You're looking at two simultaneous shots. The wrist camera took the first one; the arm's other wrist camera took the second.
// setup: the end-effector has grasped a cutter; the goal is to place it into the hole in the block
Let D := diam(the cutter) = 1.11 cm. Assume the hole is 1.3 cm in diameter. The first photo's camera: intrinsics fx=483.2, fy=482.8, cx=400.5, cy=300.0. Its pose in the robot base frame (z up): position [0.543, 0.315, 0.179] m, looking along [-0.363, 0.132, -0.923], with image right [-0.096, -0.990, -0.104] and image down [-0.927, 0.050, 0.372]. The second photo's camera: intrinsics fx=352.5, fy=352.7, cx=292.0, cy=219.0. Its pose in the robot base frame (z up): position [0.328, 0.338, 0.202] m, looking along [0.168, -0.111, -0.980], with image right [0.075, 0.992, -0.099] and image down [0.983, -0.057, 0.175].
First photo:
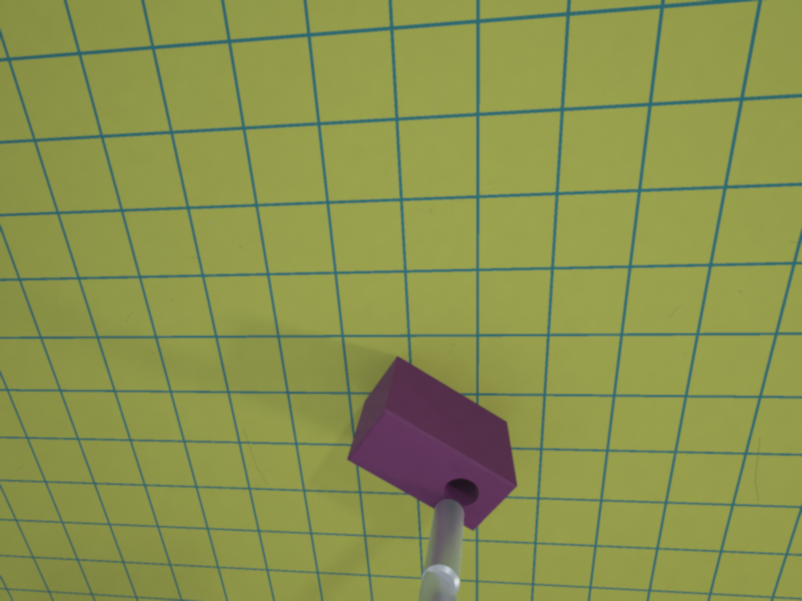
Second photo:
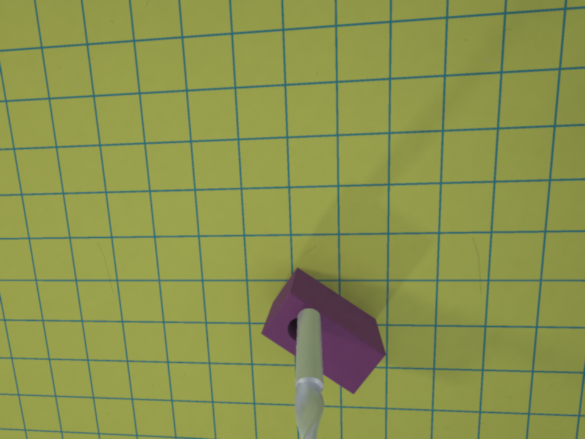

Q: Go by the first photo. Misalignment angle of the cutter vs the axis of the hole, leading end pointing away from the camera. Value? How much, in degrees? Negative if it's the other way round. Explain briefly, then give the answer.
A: Leading end at (449, 511)
30 mm back along its center line: (442, 562)
If it were straight, that would be at (447, 585)
The difference has a component of 19.7 px closer to the camera
At about 2.3 px/mm, that's 19.7 / 2.3 = 8.6 mm
Its back end leans asin(8.6 / 30) = 17° that way, so its leading end points farther from the camera
Answer: 17
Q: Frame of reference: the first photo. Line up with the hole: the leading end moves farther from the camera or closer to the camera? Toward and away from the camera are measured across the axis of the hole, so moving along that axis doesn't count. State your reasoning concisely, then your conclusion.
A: The first photo: leading end at (449, 511), hole at (461, 492)
The second photo: leading end at (309, 315), hole at (300, 329)
Let g be the gap along the axis, d the offset away from the first photo's camera, and s the offset to the right in the first photo
s ≈ -4.4 mm
In the first photo it looks 6.9 mm out along the axis: 0.69 g + 0.73 d + 0.01 s = 6.9
In the second photo it looks -7.1 mm out along the axis: 0.47 g - 0.87 d + 0.14 s = -7.1
Solving: g = 1.4 mm, d = 8.2 mm
Answer: closer
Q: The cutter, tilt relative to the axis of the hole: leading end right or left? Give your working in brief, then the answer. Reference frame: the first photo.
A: Leading end at (449, 511)
30 mm back along its center line: (442, 562)
If it were straight, that would be at (447, 585)
The difference has a component of 4.9 px left
At about 3.22 px/mm, that's 4.9 / 3.22 = 1.5 mm
Its back end leans asin(1.5 / 30) = 3° that way, so its leading end points right
Answer: right
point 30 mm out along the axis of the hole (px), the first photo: (462, 563)
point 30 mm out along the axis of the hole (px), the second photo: (294, 364)
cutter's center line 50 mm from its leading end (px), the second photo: (309, 411)
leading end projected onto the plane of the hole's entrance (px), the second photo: (309, 314)
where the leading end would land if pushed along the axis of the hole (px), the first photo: (449, 508)
